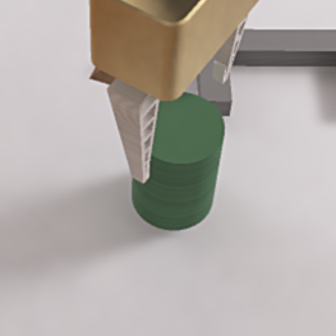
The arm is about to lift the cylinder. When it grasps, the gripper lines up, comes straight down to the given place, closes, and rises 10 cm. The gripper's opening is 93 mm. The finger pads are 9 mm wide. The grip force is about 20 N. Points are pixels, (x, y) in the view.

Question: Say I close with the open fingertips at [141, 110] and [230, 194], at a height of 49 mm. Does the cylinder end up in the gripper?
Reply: Yes.
